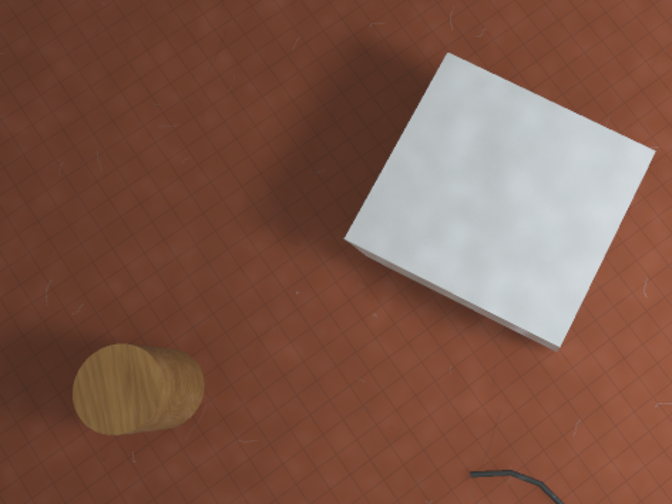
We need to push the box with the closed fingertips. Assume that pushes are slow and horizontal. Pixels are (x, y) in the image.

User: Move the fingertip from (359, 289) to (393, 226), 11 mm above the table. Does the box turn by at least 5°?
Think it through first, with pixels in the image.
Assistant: In the image, it goes mostly up.
The center of mass is at (503, 206). Projected to the push's height, it's at (505, 214).
The push's line passes left of the center of mass.
Pushing up, left of the center of mass, turns it clockwise.
Answer: Yes.
